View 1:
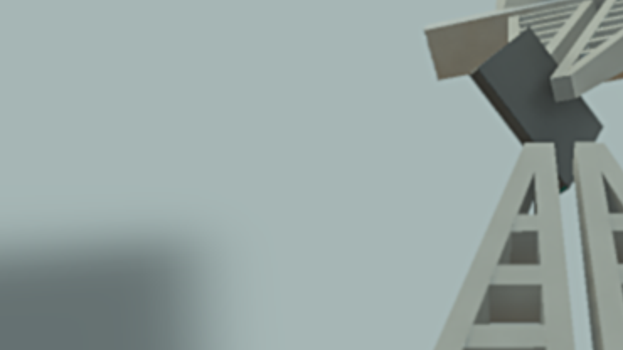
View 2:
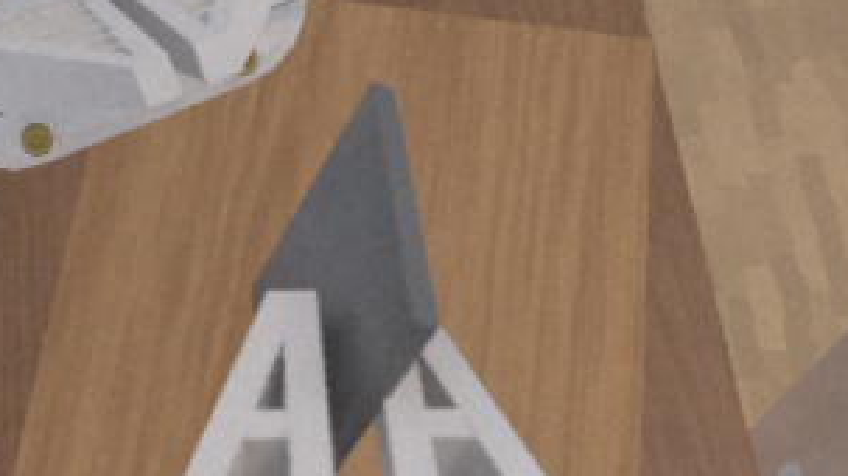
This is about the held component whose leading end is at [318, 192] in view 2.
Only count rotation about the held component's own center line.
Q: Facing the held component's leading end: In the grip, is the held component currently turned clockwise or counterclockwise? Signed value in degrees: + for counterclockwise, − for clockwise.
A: 24.5
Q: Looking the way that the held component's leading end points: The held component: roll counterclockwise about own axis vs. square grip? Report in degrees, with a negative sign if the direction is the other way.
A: -24.5
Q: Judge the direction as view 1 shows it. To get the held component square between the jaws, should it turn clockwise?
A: Yes
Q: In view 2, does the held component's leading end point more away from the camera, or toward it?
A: Away
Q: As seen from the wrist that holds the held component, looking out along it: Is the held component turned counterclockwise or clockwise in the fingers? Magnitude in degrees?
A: Clockwise, 24.5 degrees
